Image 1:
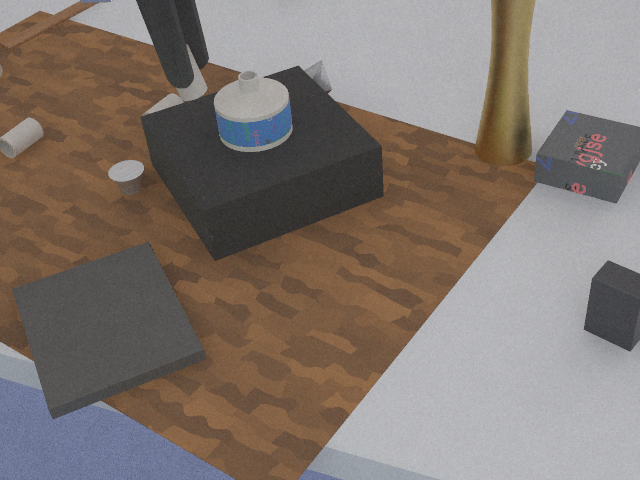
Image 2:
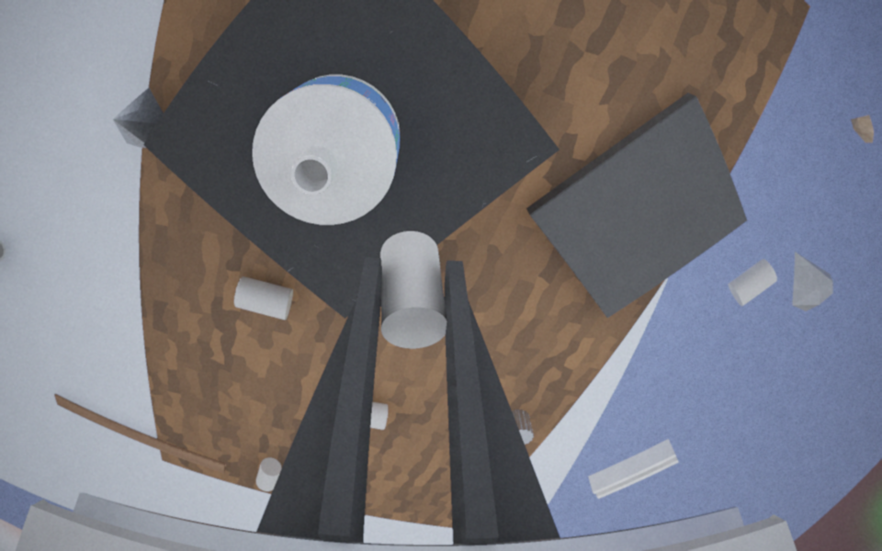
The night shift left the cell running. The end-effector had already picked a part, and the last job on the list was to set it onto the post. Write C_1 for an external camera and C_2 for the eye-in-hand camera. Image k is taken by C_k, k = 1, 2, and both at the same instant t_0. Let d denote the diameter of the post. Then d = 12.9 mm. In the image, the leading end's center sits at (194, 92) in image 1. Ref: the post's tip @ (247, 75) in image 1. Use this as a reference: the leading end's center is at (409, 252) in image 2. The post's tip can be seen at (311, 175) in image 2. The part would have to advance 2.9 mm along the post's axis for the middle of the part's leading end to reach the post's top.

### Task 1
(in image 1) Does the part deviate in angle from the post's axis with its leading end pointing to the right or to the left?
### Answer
right

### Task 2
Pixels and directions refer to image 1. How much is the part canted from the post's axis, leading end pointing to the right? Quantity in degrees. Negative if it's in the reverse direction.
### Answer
12.8

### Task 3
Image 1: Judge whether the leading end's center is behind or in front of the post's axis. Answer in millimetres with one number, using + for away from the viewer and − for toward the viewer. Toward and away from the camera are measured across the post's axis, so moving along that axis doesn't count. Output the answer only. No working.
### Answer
-15.9

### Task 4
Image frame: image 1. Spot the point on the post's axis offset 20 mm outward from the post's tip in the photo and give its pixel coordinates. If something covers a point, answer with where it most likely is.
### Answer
(243, 48)

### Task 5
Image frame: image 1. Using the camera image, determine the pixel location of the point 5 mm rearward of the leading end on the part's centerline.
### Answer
(191, 86)

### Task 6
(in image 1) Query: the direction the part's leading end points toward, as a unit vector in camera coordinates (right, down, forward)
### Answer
[0.30, 0.72, 0.63]

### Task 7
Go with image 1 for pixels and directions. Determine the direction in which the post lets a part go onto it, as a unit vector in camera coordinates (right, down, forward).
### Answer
[0.08, 0.76, 0.65]

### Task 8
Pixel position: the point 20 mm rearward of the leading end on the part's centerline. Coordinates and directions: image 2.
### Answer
(412, 299)

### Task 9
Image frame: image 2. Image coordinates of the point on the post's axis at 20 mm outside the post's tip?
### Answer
(294, 202)

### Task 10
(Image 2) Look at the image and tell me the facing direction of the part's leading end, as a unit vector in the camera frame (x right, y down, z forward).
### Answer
[-0.09, -0.71, 0.70]

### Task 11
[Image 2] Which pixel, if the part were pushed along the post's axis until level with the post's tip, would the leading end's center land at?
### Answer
(409, 248)

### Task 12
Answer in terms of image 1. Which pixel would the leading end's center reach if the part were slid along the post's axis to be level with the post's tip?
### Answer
(194, 96)

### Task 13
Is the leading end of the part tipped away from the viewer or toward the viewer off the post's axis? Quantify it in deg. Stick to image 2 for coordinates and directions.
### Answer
10.7° toward
